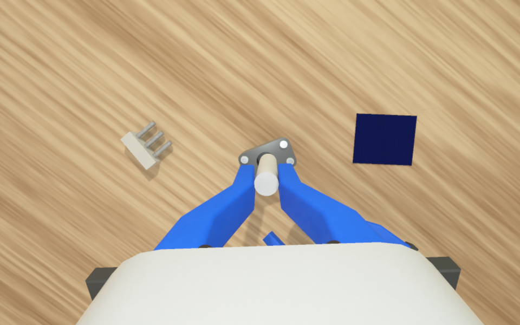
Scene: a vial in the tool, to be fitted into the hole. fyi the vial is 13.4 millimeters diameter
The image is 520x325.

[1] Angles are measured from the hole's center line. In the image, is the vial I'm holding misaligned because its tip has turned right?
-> Yes
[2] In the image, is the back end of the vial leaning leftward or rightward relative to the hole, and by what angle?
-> Leftward, 2°
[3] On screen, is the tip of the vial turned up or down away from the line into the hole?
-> up
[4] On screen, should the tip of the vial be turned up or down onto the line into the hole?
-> down
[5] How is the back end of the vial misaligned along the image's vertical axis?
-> Tilted down
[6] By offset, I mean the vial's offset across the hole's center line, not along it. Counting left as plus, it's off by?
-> -1.9 mm
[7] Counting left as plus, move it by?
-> 1.9 mm
